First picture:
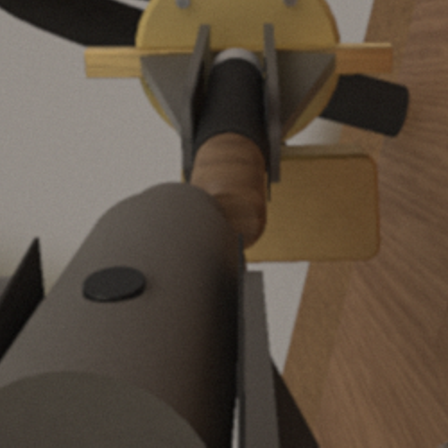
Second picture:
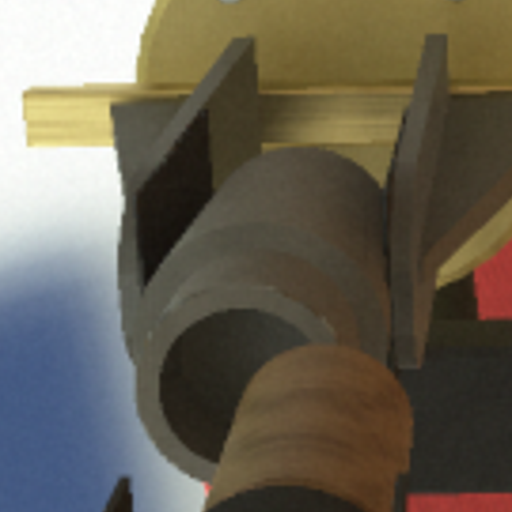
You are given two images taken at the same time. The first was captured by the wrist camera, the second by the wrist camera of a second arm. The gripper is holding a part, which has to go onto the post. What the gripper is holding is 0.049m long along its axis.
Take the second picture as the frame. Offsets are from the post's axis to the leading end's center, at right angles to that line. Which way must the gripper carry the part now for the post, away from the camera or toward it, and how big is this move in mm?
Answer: Toward the camera, 2.3 mm.
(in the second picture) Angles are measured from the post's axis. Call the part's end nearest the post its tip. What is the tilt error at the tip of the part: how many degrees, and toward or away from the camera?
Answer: 7° toward the camera
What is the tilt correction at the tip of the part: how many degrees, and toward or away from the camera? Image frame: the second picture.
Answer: 7° away from the camera
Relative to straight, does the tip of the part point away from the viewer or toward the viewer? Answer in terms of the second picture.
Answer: toward
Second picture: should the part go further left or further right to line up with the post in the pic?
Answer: further right
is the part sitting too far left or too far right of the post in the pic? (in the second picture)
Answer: too far left
